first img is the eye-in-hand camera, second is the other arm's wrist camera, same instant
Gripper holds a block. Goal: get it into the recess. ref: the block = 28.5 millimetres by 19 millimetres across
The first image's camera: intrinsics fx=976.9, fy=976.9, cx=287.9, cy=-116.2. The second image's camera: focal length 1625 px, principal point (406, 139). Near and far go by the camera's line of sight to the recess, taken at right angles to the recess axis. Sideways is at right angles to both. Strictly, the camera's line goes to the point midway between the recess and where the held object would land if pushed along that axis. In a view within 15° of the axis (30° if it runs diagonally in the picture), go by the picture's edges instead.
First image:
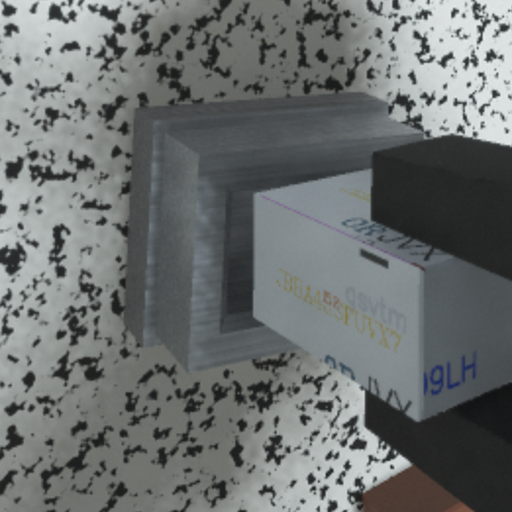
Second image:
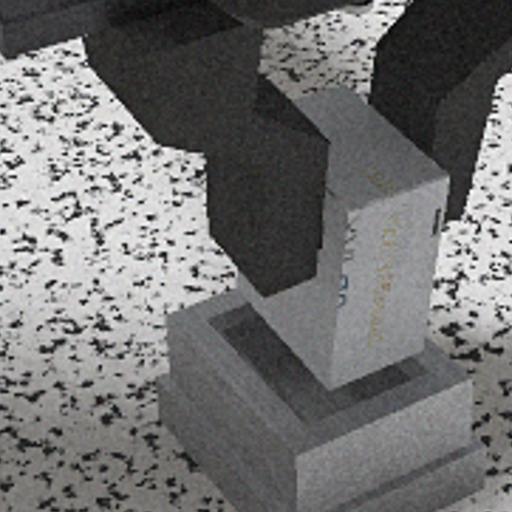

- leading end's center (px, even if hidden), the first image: (324, 235)
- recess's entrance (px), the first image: (314, 245)
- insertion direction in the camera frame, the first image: [-0.48, -0.03, 0.88]
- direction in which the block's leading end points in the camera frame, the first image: [-0.59, 0.00, 0.81]
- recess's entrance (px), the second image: (315, 345)
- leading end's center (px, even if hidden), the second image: (328, 320)
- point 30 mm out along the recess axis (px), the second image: (311, 196)
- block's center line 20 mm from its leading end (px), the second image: (338, 229)
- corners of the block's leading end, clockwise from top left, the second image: (239, 290), (327, 257), (419, 351), (329, 390)
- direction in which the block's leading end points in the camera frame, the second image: [-0.11, 0.81, 0.58]
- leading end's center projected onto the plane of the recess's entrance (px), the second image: (328, 338)
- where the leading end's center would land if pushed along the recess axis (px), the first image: (313, 228)

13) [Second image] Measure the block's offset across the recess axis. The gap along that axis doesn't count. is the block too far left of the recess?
no

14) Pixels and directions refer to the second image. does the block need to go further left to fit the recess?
yes

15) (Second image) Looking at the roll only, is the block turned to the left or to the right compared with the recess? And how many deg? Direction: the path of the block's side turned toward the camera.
right, 2°

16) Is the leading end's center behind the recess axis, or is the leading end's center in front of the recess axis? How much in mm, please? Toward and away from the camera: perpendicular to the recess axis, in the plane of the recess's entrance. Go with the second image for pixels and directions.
behind, 2 mm

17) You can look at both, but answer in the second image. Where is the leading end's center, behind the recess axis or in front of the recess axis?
behind

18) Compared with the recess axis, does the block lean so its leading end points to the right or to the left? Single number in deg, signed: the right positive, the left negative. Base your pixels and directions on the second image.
-5

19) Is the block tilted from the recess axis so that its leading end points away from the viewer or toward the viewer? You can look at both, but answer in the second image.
away

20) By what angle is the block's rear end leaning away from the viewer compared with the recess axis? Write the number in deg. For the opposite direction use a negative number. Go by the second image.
-5
